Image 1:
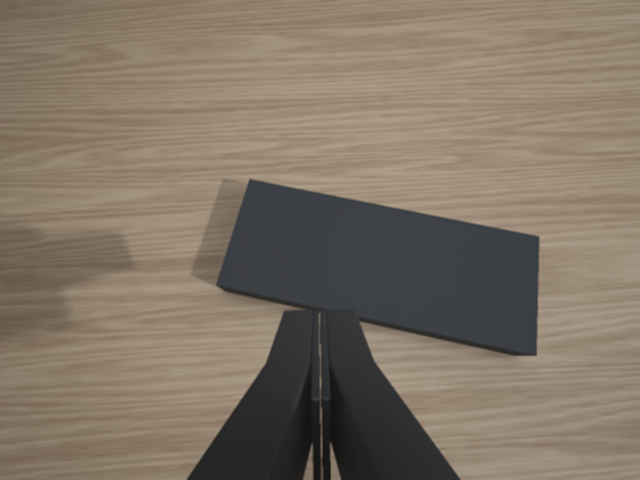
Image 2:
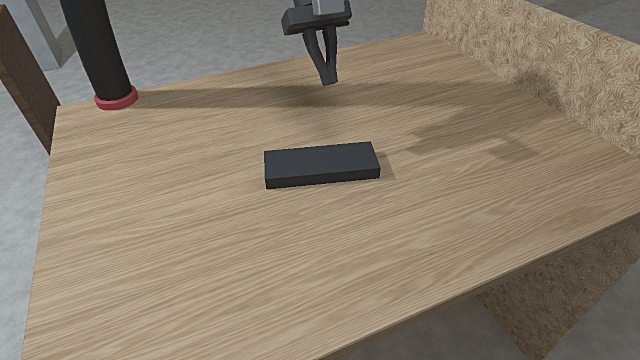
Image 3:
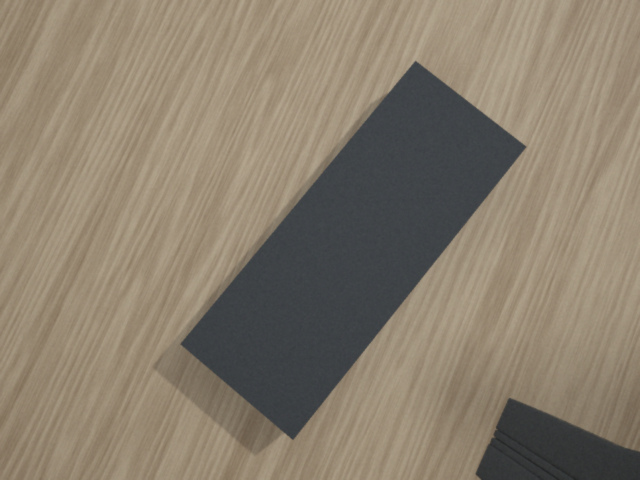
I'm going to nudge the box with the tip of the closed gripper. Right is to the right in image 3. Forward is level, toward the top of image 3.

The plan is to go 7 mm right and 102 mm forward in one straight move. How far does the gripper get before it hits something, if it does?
All the way
